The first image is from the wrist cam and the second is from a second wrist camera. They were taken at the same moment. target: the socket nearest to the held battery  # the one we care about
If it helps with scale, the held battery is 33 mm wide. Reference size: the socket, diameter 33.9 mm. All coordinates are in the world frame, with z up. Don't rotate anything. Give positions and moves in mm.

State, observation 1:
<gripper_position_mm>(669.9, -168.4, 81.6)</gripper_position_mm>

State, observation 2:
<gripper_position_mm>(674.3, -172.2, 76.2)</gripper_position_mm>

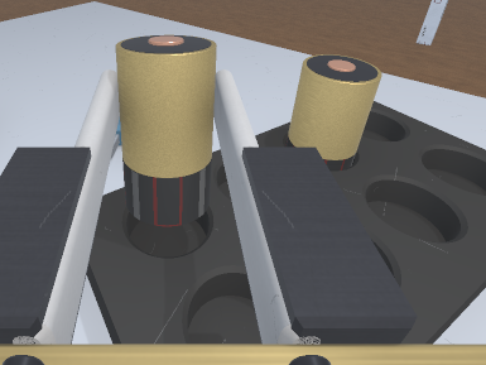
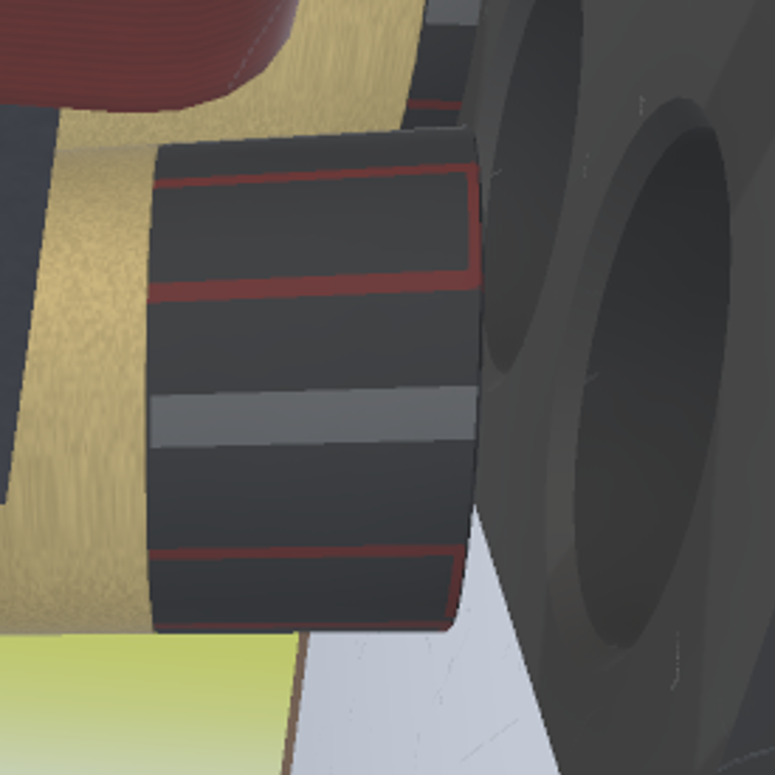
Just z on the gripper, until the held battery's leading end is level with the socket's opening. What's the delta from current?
(0.0, 0.0, -10.8)
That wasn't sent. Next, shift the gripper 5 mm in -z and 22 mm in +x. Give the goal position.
(696.3, -172.2, 71.2)
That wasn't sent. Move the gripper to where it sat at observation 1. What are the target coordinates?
(669.9, -168.4, 81.6)
